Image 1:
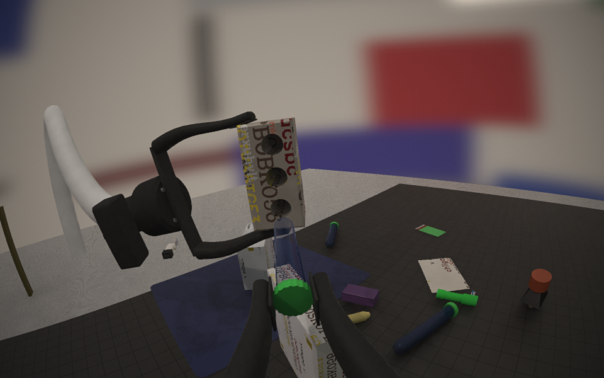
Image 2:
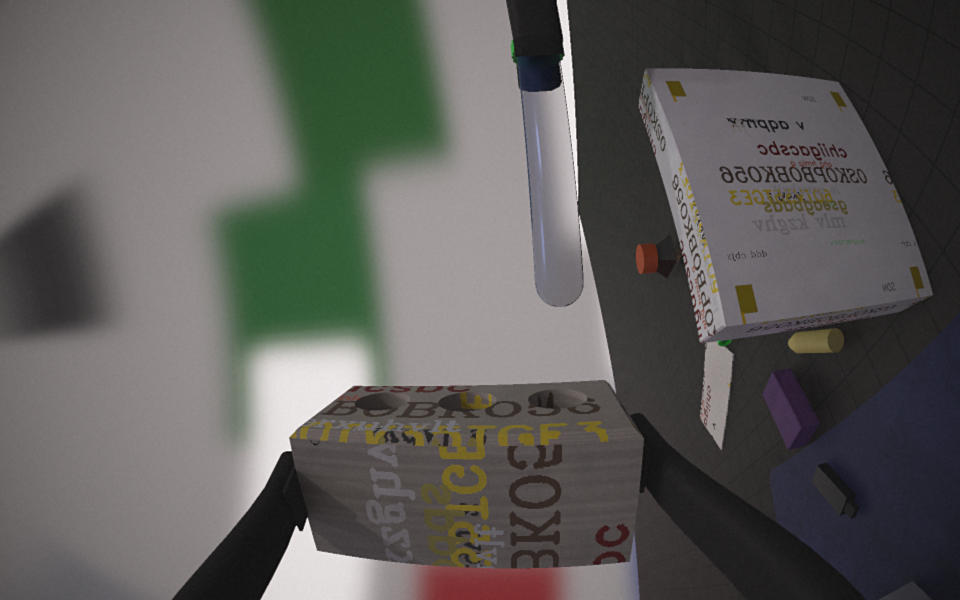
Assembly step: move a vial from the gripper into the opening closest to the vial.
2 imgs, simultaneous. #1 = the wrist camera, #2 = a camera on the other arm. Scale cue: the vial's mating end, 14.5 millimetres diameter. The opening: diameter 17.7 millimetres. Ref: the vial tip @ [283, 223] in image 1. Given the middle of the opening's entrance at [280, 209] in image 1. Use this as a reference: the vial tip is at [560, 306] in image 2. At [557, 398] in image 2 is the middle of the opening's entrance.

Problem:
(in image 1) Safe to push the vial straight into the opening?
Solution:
No. Tilt the vial's rear end 7.1 degrees to the left and 2.7 degrees away from the viewer, pivoting on its tip. Move the vial 5 mm to the left. Then push it straight in.
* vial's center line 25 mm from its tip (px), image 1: [285, 238]
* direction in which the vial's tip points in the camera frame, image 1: [-0.10, -0.27, 0.96]
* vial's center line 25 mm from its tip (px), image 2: [555, 223]
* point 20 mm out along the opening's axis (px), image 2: [556, 332]
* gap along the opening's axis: 27 mm
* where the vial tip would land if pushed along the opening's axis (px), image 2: [562, 393]
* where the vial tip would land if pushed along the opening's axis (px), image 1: [286, 210]
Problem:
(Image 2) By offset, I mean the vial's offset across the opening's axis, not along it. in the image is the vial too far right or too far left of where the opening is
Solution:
too far right
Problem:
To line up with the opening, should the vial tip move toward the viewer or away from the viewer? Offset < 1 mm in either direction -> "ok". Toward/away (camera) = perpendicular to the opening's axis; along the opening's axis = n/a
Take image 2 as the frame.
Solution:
toward
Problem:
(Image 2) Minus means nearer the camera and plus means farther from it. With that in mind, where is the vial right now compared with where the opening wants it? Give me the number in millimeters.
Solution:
+4 mm
